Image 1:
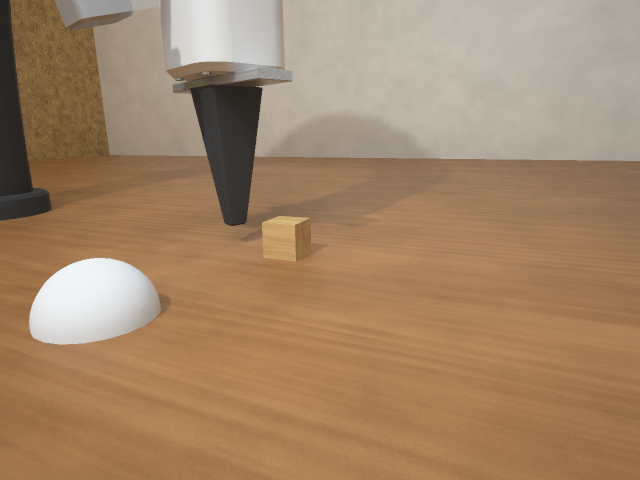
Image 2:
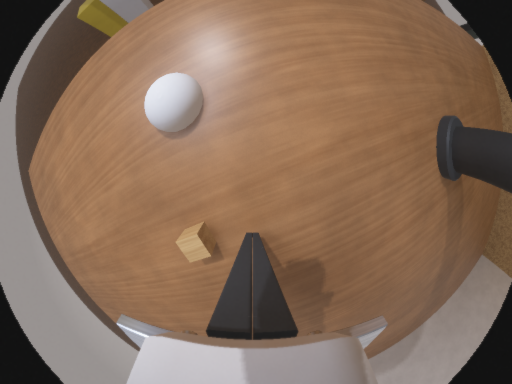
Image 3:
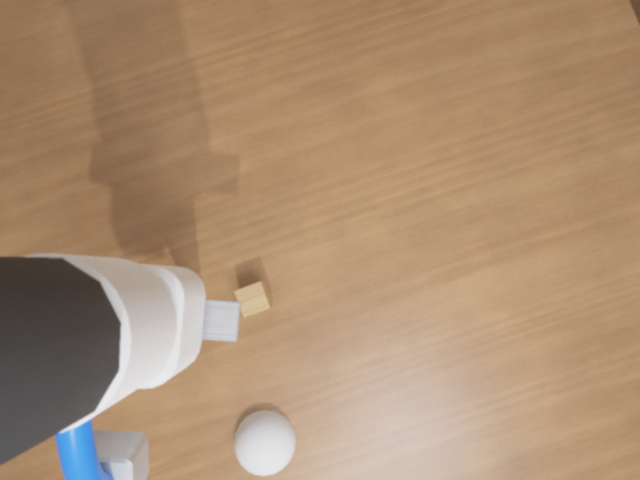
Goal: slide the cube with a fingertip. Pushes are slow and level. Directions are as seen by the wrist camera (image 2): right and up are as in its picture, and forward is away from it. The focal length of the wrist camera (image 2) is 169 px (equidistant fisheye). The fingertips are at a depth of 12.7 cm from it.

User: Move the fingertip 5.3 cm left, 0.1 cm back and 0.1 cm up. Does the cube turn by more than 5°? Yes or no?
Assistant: Yes

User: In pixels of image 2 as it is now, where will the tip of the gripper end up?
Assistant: (186, 234)
